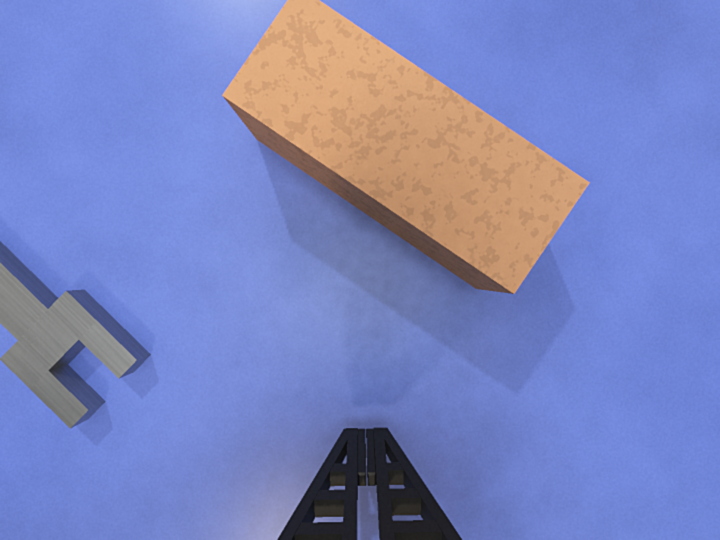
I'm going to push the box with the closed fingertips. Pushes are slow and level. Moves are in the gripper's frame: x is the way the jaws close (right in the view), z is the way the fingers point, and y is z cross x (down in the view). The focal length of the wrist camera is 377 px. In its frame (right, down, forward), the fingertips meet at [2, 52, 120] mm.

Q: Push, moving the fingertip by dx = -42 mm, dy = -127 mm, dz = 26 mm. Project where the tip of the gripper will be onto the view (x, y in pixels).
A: [225, 33]

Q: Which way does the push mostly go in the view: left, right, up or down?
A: up

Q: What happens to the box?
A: It slides, and turns clockwise by about 20° (seen from above).

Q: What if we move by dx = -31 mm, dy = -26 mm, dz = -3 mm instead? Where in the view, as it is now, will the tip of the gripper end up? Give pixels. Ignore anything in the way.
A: [261, 363]
